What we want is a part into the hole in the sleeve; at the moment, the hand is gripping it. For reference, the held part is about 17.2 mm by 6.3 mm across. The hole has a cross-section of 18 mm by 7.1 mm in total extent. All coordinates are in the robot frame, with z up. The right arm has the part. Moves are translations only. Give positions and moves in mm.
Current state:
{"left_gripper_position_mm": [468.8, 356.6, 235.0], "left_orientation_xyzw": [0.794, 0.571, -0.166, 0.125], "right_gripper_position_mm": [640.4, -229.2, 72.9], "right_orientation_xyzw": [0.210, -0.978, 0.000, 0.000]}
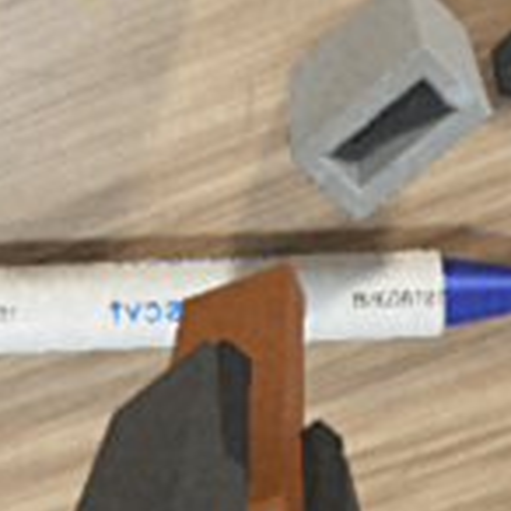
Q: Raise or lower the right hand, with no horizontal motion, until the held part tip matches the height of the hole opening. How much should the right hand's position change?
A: [0.0, 0.0, -3.0]
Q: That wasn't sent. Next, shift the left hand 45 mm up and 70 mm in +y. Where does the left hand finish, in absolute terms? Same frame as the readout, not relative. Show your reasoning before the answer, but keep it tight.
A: Now at [468.8, 356.6, 235.0]
Move by [0.0, 70.0, 45.0]
x: 468.8 + 0.0 = 468.8
y: 356.6 + 70.0 = 426.6
z: 235.0 + 45.0 = 280.0
=> [468.8, 426.6, 280.0]
